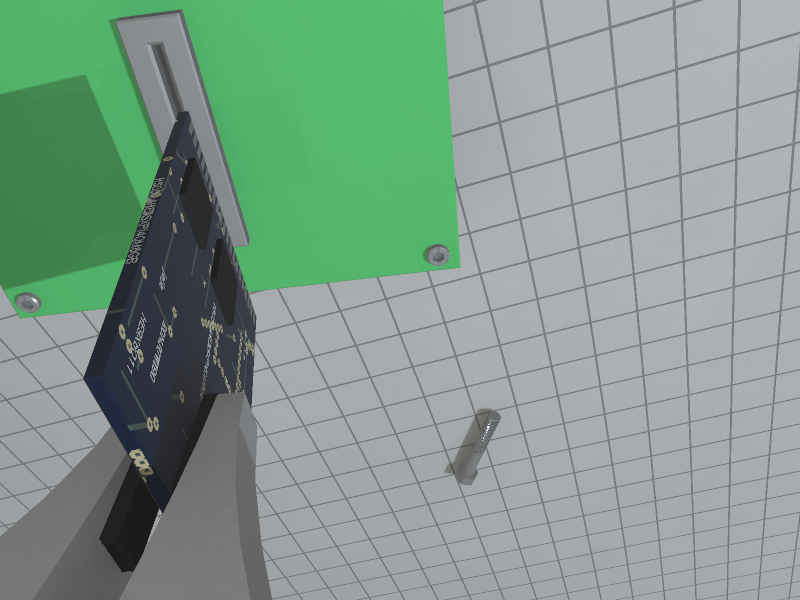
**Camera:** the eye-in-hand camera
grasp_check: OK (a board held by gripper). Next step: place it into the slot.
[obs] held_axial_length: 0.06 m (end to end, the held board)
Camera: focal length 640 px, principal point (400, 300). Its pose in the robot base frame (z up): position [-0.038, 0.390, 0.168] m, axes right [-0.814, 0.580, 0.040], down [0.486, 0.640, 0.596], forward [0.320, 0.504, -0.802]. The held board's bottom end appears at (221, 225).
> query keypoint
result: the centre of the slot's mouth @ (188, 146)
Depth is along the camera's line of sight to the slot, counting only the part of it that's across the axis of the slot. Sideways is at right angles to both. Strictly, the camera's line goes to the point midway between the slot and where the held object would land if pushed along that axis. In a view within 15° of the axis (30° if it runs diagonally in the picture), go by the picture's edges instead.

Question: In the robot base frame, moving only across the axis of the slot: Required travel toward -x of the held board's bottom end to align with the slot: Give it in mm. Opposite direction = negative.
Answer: -10
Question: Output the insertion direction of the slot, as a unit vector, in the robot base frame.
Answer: [0.00, 0.00, -1.00]
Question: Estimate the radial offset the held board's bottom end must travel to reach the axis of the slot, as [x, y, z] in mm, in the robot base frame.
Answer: [10.0, -8.1, 0.0]
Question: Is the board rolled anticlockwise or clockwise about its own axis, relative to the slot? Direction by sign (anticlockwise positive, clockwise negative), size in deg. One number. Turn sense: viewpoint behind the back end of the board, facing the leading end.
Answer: 0
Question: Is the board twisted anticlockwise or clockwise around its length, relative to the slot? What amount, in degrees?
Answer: 0 deg
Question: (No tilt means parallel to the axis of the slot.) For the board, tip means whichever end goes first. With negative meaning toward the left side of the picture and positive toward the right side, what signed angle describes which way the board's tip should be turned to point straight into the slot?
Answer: +5°
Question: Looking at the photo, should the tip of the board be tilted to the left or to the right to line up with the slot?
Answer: To the right.
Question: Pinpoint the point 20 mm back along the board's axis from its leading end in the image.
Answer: (211, 292)
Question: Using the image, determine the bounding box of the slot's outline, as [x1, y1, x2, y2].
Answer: [149, 44, 220, 231]
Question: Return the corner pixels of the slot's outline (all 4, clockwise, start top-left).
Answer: (149, 46), (160, 44), (220, 230), (211, 231)
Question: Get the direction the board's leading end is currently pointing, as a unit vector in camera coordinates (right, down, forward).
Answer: [-0.14, -0.59, 0.79]
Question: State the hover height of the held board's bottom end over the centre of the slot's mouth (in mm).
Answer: 33 mm
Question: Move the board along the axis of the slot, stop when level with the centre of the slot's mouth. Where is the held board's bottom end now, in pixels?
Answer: (249, 149)
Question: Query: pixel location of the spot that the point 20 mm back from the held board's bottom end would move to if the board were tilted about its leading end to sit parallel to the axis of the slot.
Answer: (197, 293)
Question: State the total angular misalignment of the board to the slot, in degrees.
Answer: 6 deg
